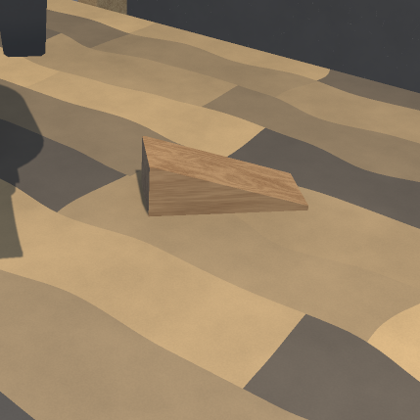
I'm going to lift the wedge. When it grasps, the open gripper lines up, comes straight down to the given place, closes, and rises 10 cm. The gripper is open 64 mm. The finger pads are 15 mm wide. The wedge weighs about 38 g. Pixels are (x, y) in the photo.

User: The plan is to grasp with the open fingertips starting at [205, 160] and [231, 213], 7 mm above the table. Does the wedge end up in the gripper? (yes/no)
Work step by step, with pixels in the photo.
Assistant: Way in: clear.
The fingers overlap it by 14 mm from their tips.
Width at the pads: 39 mm
Once gripped, the pads press on it head-on.
Weight: about 38 g
Center of mass: [202, 181], 9 mm horizontally from the middle of where it's gripped
The pads can hold that.
Answer: yes
